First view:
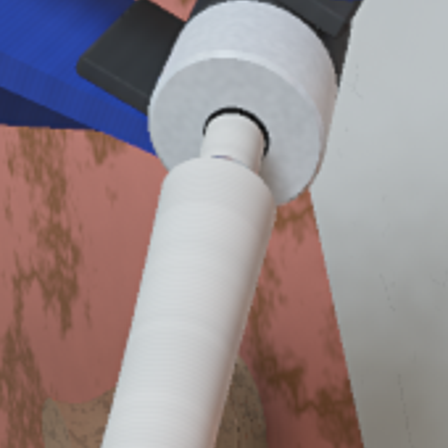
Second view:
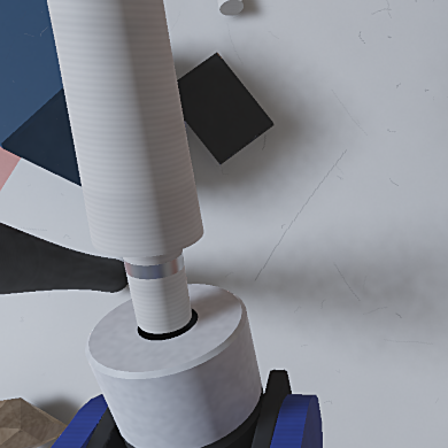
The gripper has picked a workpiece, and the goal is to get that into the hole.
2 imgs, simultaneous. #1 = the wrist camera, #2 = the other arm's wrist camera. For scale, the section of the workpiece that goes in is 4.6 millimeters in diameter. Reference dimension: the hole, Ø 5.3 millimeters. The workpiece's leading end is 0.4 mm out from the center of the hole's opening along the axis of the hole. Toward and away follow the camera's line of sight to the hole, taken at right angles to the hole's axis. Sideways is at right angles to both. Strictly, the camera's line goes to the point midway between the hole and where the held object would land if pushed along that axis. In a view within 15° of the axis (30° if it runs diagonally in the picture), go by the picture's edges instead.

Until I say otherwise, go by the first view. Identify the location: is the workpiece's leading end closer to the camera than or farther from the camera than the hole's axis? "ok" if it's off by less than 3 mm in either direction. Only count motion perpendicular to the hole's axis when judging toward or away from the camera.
ok
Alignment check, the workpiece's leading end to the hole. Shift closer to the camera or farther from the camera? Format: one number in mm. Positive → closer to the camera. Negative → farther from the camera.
-0.1
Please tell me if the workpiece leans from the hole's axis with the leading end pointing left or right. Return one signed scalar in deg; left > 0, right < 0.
3
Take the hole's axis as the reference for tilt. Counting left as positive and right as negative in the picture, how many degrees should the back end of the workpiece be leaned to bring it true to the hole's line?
3°
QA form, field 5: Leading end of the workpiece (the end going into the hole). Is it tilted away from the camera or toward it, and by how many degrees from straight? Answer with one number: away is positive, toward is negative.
-5°
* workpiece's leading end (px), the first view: (235, 138)
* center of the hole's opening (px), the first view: (236, 137)
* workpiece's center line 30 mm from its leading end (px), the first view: (164, 423)
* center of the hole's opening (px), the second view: (168, 322)
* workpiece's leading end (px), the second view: (165, 319)
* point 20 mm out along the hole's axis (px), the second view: (94, 92)
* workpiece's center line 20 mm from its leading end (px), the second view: (122, 84)
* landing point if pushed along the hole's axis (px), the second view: (166, 323)
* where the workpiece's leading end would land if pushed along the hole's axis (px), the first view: (236, 135)
